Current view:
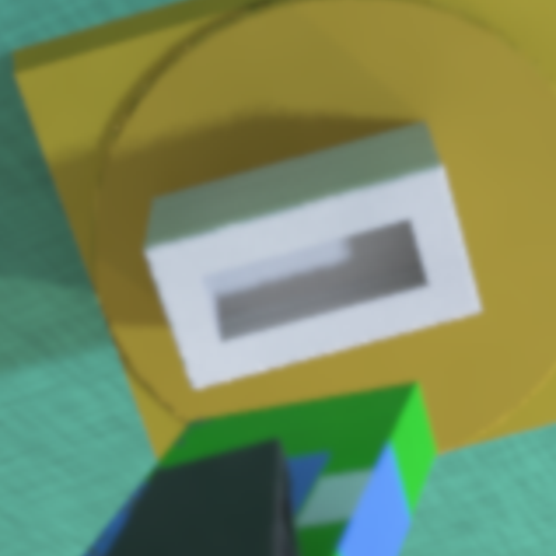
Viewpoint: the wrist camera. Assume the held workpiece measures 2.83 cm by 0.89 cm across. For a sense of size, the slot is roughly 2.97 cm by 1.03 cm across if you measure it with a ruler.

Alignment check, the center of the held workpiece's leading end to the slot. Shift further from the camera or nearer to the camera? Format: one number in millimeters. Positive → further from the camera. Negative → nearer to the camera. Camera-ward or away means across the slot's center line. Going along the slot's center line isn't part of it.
-5.8

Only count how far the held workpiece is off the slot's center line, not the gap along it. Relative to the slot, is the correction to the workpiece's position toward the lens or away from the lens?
Toward the lens
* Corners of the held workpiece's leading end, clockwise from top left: (202, 422), (413, 386), (428, 442), (218, 476)

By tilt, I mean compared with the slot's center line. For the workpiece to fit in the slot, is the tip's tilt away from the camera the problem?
Yes
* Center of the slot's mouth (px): (313, 281)
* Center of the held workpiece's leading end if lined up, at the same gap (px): (324, 387)
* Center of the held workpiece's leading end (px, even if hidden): (313, 432)
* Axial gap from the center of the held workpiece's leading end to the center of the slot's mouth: 32.1 mm
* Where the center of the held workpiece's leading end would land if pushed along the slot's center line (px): (304, 321)
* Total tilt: 16 deg
